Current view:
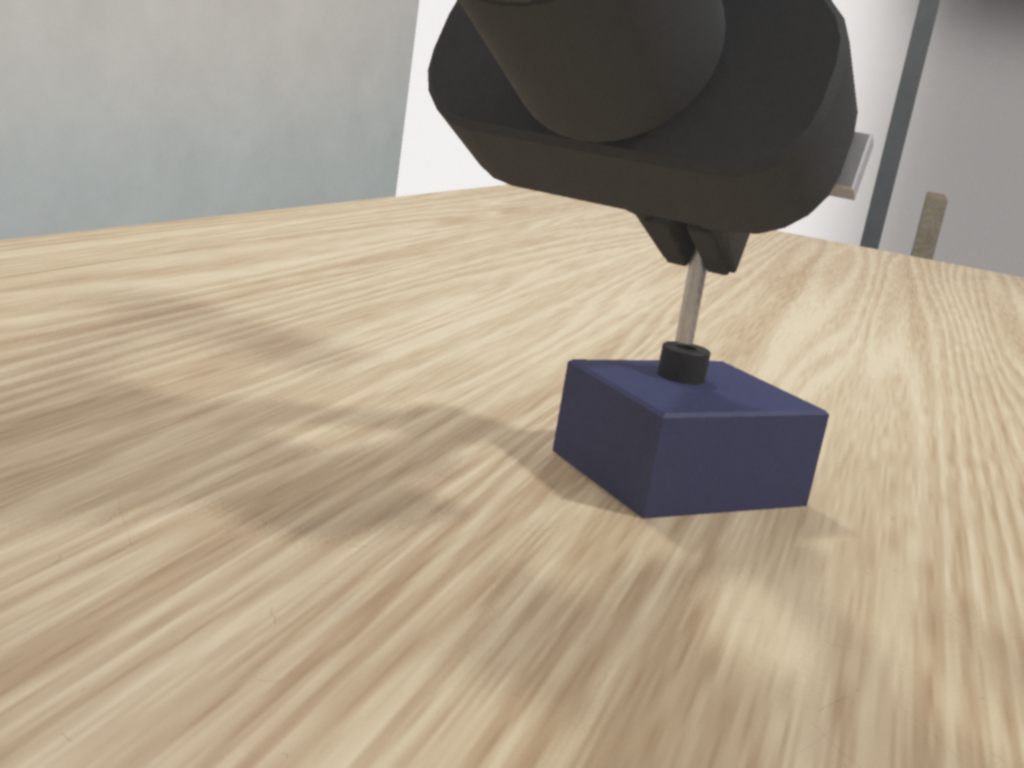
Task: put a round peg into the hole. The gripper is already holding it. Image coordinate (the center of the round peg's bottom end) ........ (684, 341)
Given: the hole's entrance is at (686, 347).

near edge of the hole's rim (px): (686, 349)
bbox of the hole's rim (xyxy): [676, 344, 697, 350]
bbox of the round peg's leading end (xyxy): [674, 339, 693, 344]
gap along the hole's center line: 1.7 mm
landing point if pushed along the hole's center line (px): (683, 346)
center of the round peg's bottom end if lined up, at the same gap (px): (687, 341)
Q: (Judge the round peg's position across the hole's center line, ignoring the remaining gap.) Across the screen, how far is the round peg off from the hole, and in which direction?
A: 1.2 mm to the left
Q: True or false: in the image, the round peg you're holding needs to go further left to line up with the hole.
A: False
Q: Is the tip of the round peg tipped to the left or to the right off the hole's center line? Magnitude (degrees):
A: right, 1°
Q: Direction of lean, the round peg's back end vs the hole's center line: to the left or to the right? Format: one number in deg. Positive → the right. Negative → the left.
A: -1
